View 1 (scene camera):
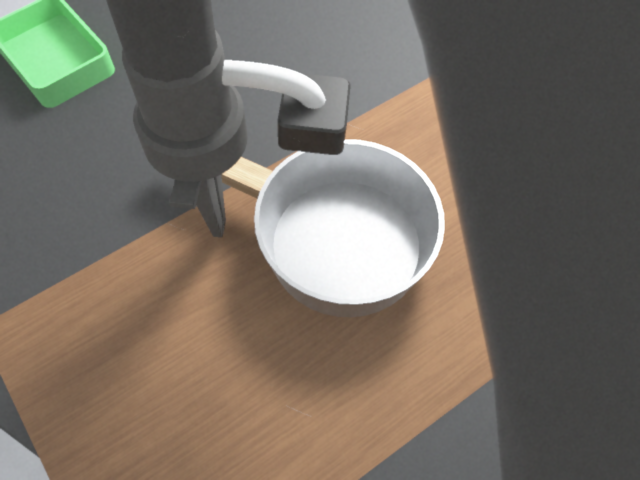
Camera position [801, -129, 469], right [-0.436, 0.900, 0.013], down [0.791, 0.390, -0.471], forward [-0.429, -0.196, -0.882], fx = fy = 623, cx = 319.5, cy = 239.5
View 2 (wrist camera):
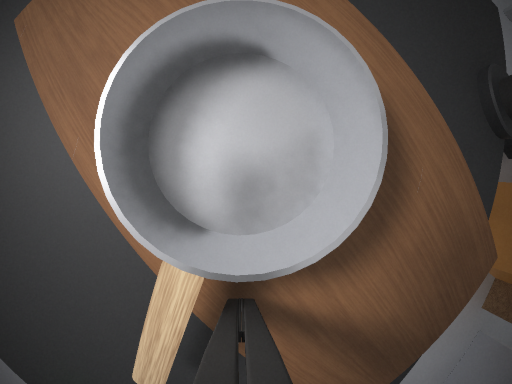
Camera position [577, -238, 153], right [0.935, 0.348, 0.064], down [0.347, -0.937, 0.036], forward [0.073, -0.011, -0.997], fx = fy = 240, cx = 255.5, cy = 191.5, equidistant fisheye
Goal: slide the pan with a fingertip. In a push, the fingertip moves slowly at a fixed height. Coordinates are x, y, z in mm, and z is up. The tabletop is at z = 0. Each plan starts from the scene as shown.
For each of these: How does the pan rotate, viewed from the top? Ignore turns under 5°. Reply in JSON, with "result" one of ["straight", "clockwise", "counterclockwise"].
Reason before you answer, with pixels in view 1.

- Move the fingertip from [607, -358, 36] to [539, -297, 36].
Center of mass: [340, 232]
Path: [165, 193] to [270, 159]
Looking along the push, its line passes 78 mm left of the center of mass.
Pushing on the left turns it clockwise.
Answer: {"result": "clockwise"}

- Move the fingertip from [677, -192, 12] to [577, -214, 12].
Center of mass: [340, 232]
Path: [309, 363] to [339, 246]
Looking along the push, its line passes 2 mm right of the center of mass.
That leaves almost no lever to turn it.
Answer: {"result": "straight"}

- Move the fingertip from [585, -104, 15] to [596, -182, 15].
Center of mass: [340, 232]
Path: [462, 307] to [364, 279]
Looking along the push, its line passes 34 mm left of the center of mass.
Pushing on the left turns it clockwise.
Answer: {"result": "clockwise"}
